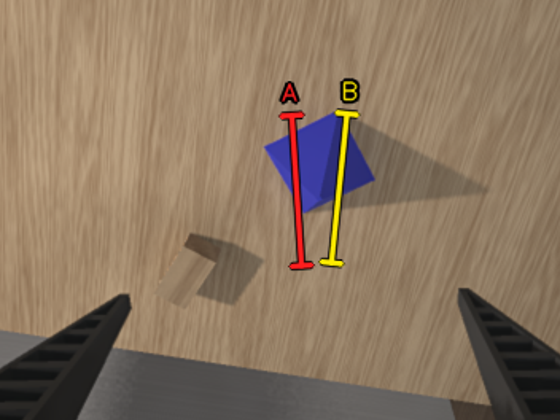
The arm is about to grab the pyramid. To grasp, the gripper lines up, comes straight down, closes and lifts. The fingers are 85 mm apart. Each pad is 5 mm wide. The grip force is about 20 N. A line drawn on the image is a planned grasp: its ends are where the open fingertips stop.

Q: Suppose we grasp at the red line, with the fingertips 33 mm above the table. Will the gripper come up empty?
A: Yes
